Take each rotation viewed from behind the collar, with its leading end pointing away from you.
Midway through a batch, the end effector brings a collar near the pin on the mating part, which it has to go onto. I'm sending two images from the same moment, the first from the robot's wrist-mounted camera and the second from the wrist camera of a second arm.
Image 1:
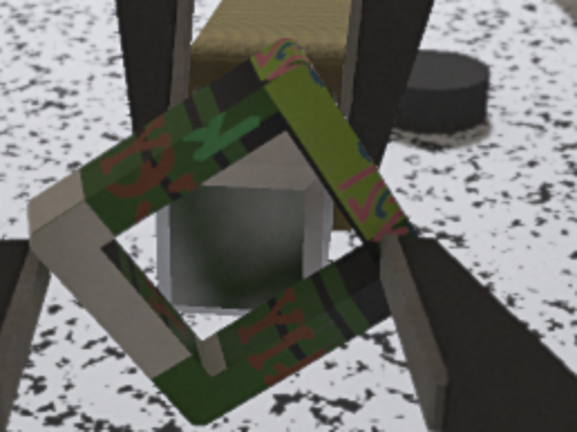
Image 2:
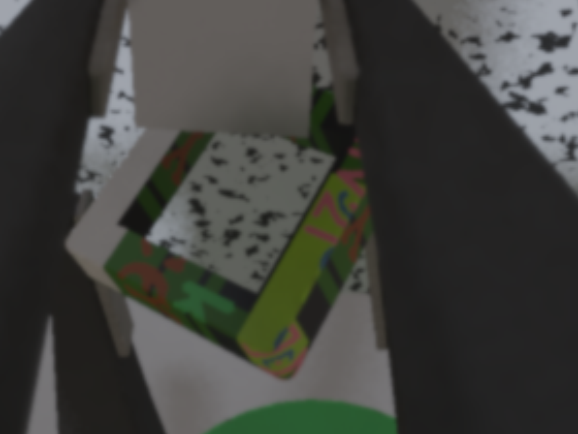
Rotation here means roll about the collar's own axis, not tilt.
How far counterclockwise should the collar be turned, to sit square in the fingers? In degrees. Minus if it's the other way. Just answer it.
-31
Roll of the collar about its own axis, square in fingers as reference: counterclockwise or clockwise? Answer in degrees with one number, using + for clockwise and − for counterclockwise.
-31
